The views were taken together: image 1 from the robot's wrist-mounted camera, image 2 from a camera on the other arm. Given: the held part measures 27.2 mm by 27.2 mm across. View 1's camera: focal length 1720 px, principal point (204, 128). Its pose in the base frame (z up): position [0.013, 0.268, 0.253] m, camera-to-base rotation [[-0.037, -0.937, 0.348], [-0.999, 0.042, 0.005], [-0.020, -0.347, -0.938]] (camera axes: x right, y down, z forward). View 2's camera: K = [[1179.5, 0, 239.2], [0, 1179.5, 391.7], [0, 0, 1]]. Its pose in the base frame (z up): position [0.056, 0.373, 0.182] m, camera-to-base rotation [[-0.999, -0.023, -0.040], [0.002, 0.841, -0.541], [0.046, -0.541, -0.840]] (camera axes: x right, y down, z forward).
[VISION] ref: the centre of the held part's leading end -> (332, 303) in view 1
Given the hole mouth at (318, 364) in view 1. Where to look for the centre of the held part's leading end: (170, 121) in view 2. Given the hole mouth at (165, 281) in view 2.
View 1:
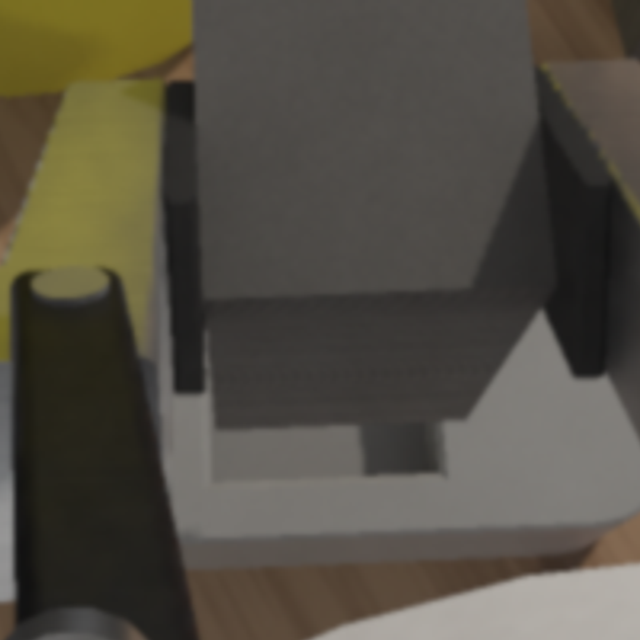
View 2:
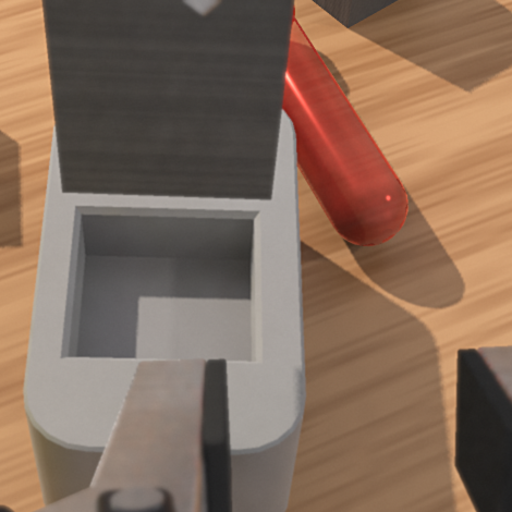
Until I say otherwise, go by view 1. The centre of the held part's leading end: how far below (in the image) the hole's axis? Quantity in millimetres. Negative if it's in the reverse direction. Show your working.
Leading end at (332, 303), hole at (318, 364)
Gap along the axis ≈ 35.2 mm
Pushed straight in, it lands at (319, 371)
Its miss has a component of 7.1 px down in the image
Scale that way ≈ 7.57 px/mm
Offset = 7.1 / 7.57 = 0.9 mm
Answer: 0.9

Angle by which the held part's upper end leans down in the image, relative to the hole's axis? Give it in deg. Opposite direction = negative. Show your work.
Leading end at (332, 303)
50 mm back along its center line: (361, 158)
If it were straight, that would be at (362, 153)
The difference has a component of 5.2 px down in the image
At about 11.27 px/mm, that's 5.2 / 11.27 = 0.5 mm
Its upper end leans asin(0.5 / 50) = 1° that way, so its leading end points up in the image
Answer: 1

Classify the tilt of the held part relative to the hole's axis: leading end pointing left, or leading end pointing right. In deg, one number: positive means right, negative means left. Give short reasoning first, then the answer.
Leading end at (332, 303)
50 mm back along its center line: (361, 158)
If it were straight, that would be at (362, 153)
The difference has a component of 1.7 px left
At about 11.96 px/mm, that's 1.7 / 11.96 = 0.1 mm
Its upper end leans asin(0.1 / 50) = 0° that way
Answer: 0
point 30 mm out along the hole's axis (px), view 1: (329, 307)
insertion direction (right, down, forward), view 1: [0.02, 0.35, 0.94]
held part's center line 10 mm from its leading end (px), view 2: (170, 64)
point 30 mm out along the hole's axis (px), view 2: (163, 148)
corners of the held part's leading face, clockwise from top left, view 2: (77, 48), (268, 56), (271, 200), (62, 192)
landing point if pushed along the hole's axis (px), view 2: (171, 281)

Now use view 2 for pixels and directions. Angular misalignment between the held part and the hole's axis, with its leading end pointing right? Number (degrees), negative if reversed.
-1
